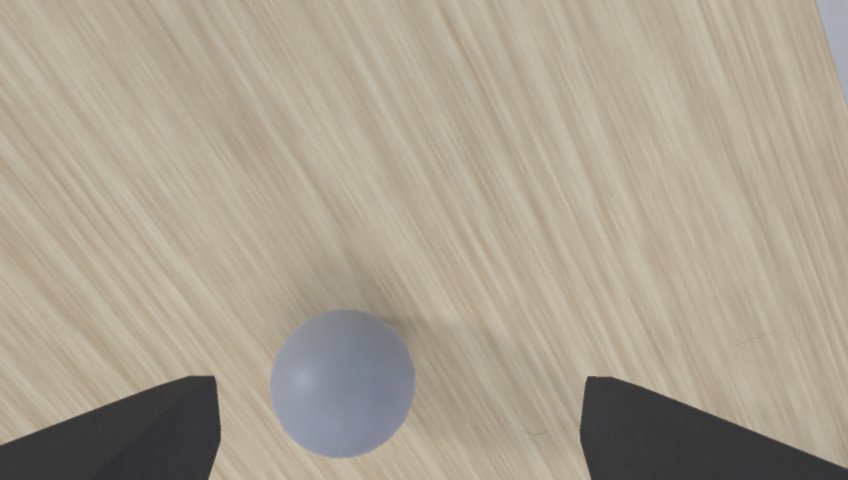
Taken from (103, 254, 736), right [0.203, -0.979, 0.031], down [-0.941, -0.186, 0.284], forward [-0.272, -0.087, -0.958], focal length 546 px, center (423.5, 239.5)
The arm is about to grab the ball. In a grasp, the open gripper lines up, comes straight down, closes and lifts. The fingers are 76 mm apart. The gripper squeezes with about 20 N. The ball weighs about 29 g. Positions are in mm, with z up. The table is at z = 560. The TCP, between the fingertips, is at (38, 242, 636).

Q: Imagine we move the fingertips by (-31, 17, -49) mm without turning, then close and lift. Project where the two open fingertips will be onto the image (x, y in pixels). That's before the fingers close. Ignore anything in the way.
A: (205, 392) and (454, 392)

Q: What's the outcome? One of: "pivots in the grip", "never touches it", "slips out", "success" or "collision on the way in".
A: success
